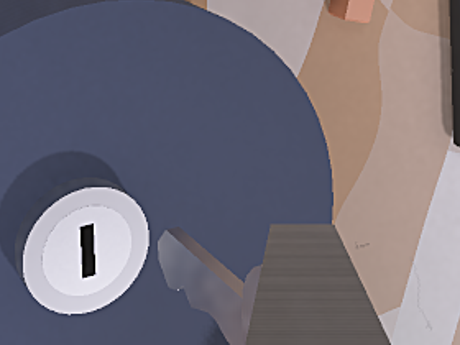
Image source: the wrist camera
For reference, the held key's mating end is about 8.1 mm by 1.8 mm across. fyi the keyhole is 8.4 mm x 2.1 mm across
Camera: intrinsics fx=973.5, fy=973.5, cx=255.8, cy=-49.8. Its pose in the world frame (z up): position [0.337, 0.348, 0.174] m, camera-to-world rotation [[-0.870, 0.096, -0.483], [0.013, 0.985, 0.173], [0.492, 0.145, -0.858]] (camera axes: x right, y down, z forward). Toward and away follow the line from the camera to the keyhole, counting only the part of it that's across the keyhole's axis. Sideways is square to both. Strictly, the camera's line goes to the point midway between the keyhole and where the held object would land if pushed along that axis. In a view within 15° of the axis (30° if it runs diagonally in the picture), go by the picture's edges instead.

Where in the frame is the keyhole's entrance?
(87, 250)
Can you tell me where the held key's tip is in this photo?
(164, 248)
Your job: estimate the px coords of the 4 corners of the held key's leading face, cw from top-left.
(157, 241), (170, 238), (171, 255), (158, 259)
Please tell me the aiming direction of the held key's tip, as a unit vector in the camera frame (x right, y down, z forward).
[-0.48, -0.11, 0.87]
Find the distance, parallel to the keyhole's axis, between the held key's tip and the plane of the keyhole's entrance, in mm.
20.5 mm
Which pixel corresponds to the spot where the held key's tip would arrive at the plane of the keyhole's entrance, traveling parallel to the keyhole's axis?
(108, 193)
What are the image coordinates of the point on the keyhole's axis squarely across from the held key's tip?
(141, 314)
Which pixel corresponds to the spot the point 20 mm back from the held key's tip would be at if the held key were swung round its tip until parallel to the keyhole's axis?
(235, 319)
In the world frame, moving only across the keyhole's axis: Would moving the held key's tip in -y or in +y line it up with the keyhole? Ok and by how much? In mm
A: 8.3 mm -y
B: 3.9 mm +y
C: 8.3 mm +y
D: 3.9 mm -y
C
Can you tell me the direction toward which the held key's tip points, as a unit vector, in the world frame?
[-0.01, 0.04, -1.00]
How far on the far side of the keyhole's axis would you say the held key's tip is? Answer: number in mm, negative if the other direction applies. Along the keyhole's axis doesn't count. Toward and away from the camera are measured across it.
-4.7
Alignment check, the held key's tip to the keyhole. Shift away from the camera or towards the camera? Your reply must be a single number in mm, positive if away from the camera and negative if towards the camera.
4.7
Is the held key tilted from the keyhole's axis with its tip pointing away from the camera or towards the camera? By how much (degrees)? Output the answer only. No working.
away, 2°
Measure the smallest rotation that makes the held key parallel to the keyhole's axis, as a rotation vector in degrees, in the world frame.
[-2, -1, 0]
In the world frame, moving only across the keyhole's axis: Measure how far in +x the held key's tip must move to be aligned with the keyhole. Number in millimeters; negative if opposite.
3.6
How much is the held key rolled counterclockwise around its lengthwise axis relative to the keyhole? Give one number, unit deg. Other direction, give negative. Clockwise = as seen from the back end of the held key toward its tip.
0
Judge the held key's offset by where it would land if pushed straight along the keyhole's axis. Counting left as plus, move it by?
7.8 mm
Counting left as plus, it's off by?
-7.8 mm
